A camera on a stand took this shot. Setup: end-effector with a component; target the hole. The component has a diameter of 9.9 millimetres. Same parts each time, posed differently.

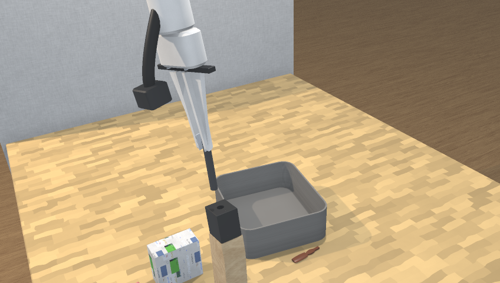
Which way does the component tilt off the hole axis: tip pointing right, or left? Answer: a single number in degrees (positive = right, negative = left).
0

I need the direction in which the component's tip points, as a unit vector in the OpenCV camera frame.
[0.13, 0.93, 0.35]

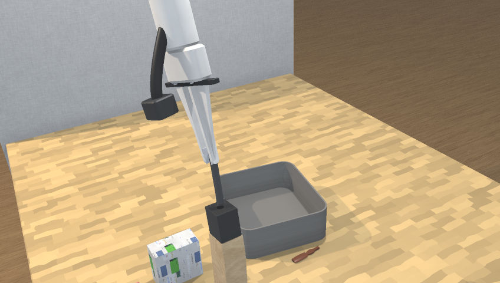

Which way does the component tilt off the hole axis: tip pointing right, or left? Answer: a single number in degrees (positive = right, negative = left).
0

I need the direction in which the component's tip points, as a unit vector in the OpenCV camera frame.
[0.15, 0.96, 0.22]

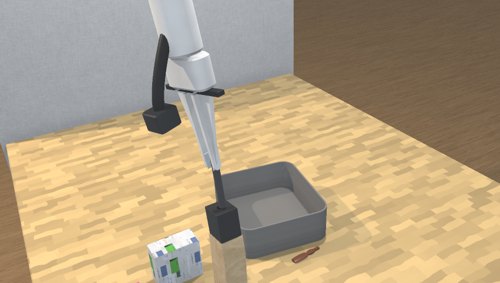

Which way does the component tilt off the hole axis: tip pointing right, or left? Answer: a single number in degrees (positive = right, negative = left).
+1

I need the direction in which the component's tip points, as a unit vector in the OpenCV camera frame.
[0.14, 0.93, 0.34]

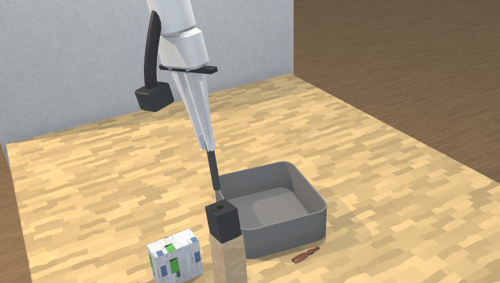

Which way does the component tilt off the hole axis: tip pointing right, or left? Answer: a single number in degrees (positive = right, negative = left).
0

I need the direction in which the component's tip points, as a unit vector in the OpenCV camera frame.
[0.13, 0.93, 0.35]

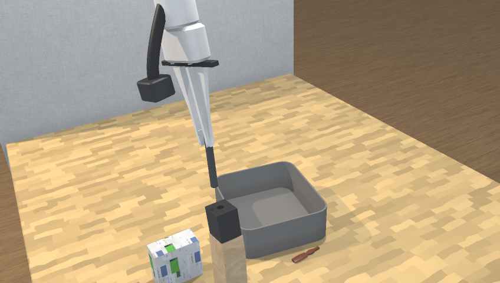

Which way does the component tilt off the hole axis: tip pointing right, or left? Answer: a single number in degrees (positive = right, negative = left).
-2

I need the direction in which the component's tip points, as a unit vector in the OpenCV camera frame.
[0.10, 0.95, 0.29]
